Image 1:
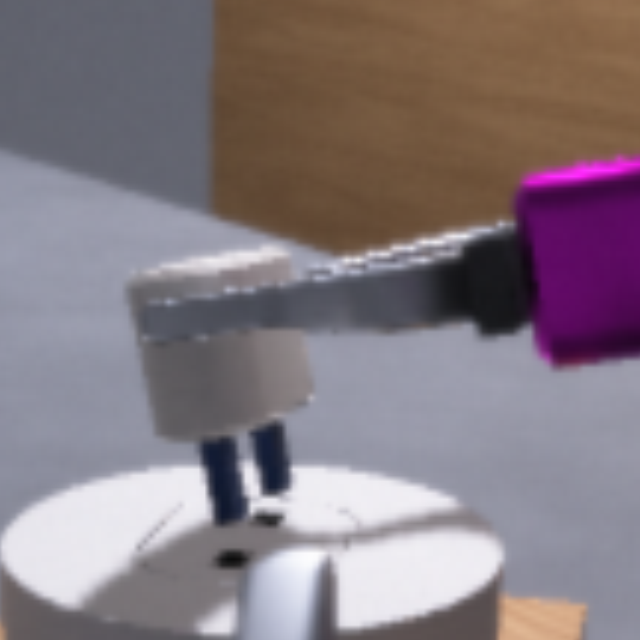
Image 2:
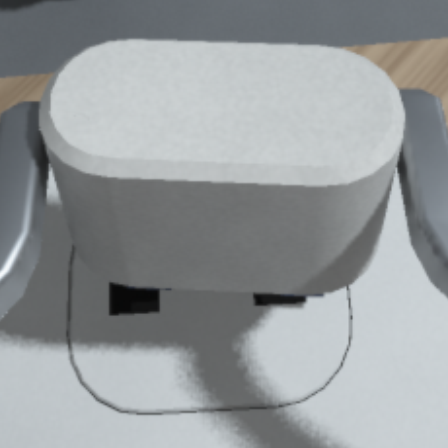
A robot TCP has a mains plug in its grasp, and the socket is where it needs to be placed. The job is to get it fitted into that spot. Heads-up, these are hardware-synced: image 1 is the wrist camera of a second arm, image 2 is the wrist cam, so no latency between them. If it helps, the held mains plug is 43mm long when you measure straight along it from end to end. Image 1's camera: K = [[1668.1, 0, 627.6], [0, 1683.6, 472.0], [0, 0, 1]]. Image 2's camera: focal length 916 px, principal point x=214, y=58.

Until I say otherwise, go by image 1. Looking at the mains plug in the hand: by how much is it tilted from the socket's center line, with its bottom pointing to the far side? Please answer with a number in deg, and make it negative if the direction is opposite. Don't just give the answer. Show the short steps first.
If it were straight, the mains plug would be seen about 71° from end-on
It's seen about 80° from end-on
Its back end leans 80 - 71 = 9° to the far side, so its bottom points to the near side
Answer: -9
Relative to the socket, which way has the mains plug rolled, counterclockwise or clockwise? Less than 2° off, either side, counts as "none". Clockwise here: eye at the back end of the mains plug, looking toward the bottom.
Clockwise
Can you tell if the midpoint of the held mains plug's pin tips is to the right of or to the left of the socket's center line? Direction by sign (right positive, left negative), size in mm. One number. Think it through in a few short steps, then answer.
Bottom at x=256, y=506, socket at x=250, y=537
Gap along the axis ≈ 4.5 mm
Pushed straight in, it lands at x=255, y=531
Its miss has a component of 4.9 px right
Scale that way ≈ 5.82 px/mm
Offset = 4.9 / 5.82 = 0.8 mm
Answer: 0.8
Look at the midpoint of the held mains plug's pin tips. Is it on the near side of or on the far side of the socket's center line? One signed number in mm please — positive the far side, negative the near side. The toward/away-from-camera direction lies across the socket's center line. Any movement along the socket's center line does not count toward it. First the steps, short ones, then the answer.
Image 1: bottom at x=256, y=506, socket at x=250, y=537
Image 2: bottom at x=226, y=281, socket at x=206, y=290
Let g be the gap along the axis, d the offset away from image 1's camera, and s the offset to the right in image 1
s ≈ 0.8 mm
In image 1 it looks 5.4 mm out along the axis: 0.94 g + 0.34 d = 5.4
In image 2 it looks 3.2 mm across the axis (right is positive): 0.98 d - 0.2 s = 3.2
Solving: g = 4.5 mm, d = 3.4 mm
Answer: 3.4
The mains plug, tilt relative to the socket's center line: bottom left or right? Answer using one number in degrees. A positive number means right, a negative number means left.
11
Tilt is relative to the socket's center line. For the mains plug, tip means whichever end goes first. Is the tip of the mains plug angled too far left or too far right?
Too far right
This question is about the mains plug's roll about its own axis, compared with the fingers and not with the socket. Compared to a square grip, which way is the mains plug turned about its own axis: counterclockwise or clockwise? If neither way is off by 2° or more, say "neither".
Clockwise
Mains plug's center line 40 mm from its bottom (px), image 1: x=212, y=279
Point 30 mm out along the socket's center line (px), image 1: x=253, y=369
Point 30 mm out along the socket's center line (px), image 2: x=175, y=235
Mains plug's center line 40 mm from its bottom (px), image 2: x=220, y=116
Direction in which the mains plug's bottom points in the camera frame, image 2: [0.03, 0.65, 0.76]
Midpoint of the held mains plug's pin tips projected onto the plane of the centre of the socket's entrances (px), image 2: x=229, y=288
